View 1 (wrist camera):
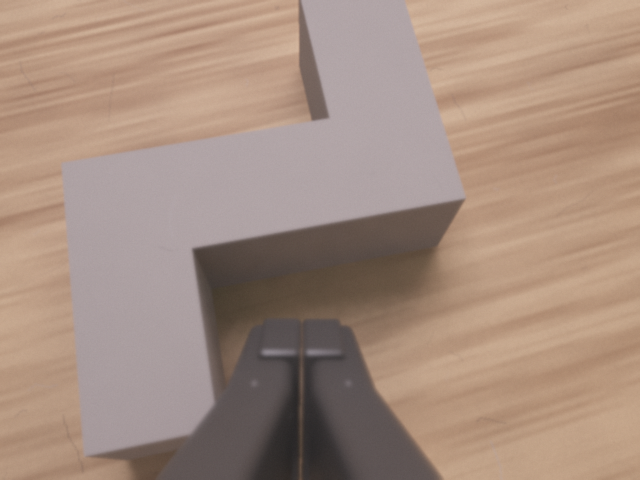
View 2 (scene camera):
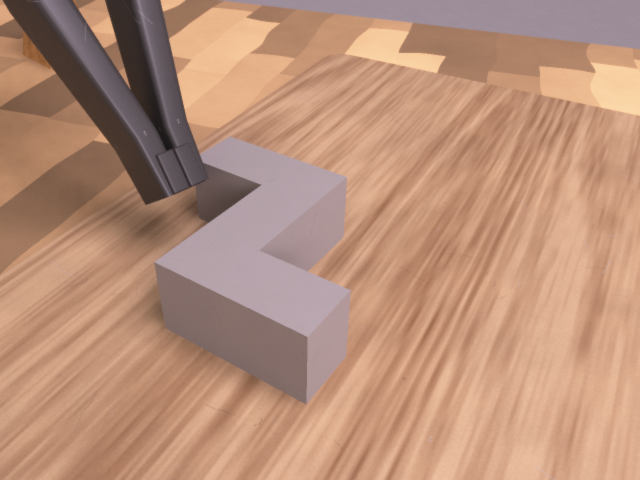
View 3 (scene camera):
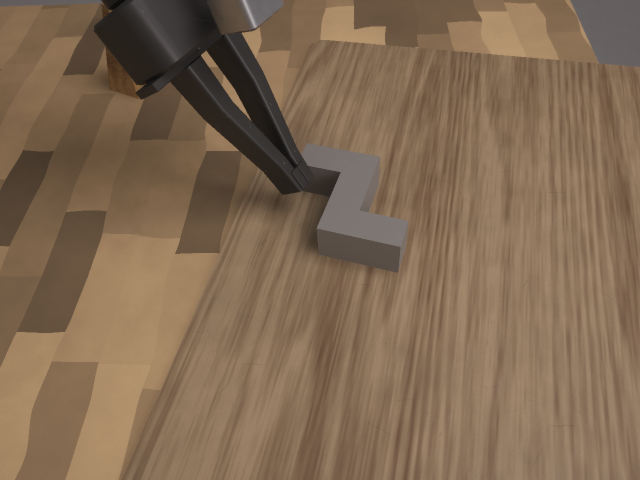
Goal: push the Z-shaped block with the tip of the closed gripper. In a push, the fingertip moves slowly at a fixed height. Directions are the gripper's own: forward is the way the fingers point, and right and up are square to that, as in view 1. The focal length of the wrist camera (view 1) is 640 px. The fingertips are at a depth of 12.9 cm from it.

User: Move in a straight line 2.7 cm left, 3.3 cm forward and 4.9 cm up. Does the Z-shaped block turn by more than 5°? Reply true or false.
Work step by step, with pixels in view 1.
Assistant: The push goes from [301, 378] to [188, 120].
In view 1, it goes mostly up.
The center of mass is at [267, 208]. Projected to the push's height, it's at [264, 190].
The push's line passes left of the center of mass.
Pushing up, left of the center of mass, turns it clockwise.
Answer: true
